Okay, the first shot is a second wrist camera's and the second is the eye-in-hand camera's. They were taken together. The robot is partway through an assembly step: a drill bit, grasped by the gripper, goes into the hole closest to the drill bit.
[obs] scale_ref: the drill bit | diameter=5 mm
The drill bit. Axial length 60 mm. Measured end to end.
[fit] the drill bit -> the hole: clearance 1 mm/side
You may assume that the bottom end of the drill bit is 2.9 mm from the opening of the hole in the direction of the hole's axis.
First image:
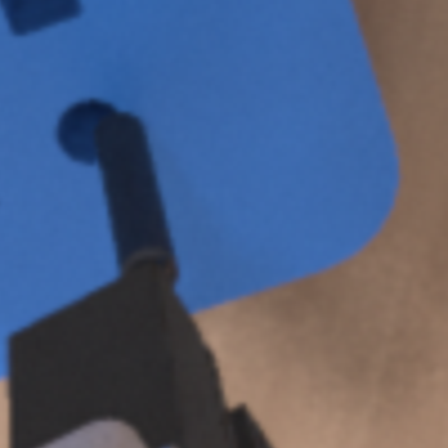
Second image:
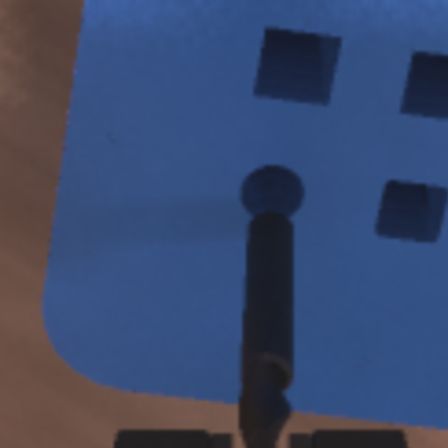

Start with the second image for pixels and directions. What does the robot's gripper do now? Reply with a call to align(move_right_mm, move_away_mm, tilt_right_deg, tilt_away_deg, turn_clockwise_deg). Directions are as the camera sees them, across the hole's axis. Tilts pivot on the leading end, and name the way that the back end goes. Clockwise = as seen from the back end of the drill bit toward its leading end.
align(0.4, -2.7, 3, 0, 0)
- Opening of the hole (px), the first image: [91, 132]
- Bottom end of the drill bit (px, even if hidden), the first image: [119, 133]
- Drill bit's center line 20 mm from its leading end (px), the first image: [141, 236]
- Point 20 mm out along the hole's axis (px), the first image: [105, 224]
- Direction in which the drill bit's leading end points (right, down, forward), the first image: [-0.08, -0.58, 0.81]
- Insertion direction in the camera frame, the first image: [-0.06, -0.54, 0.84]
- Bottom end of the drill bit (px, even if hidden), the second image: [271, 229]
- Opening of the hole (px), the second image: [272, 193]
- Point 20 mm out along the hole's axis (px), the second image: [280, 296]
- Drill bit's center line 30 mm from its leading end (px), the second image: [265, 398]
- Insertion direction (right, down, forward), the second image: [-0.03, -0.42, 0.91]
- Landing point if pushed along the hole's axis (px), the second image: [270, 215]
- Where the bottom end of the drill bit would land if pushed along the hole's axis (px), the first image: [117, 121]
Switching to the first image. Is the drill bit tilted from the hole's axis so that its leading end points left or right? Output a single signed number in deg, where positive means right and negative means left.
-1.0
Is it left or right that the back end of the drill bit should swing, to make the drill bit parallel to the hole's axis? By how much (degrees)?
Left, 1.0°
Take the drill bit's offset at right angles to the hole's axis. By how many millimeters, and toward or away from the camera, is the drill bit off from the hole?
1 mm toward the camera.
